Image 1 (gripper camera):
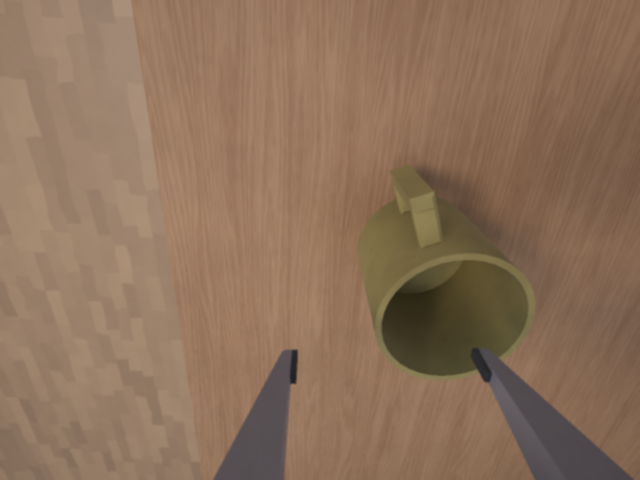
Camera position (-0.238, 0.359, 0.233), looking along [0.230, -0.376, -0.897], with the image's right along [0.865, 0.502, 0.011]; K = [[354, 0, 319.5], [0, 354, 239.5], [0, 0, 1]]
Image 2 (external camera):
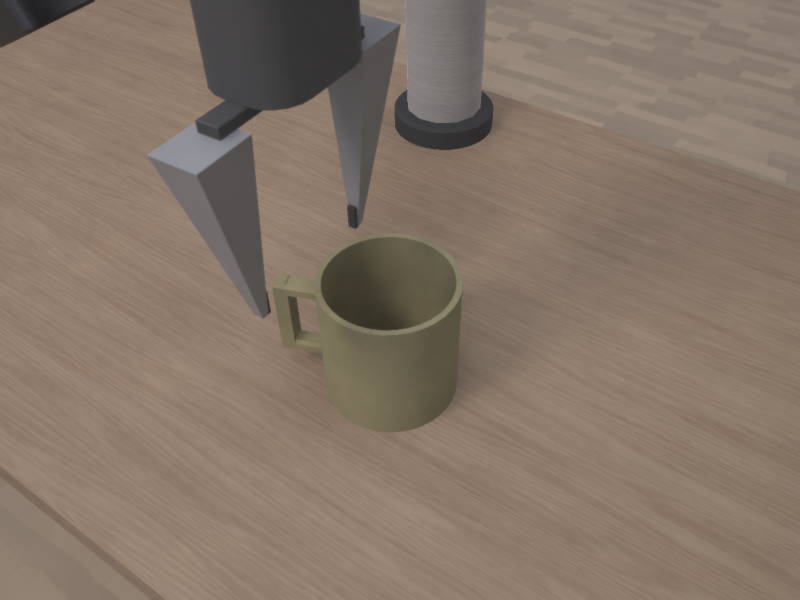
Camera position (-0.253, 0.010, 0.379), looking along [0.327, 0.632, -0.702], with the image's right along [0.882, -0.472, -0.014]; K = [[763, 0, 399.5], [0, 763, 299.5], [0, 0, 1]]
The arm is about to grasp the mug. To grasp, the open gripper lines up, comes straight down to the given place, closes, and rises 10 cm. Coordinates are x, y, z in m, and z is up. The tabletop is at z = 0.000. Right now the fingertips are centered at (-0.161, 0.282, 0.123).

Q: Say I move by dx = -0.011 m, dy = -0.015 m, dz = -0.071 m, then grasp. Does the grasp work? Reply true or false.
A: true

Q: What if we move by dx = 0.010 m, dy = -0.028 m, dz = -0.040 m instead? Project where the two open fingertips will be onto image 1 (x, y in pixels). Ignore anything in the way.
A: (292, 339) and (421, 338)

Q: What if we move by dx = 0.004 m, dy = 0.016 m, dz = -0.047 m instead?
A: (323, 269) and (461, 268)

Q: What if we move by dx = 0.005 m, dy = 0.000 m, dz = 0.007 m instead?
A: (309, 370) and (488, 369)

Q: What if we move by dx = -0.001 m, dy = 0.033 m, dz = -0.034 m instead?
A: (335, 251) and (489, 250)

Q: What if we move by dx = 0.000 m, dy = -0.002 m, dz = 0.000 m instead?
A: (295, 356) and (467, 355)

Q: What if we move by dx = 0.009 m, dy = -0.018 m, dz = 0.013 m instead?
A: (295, 413) and (471, 411)
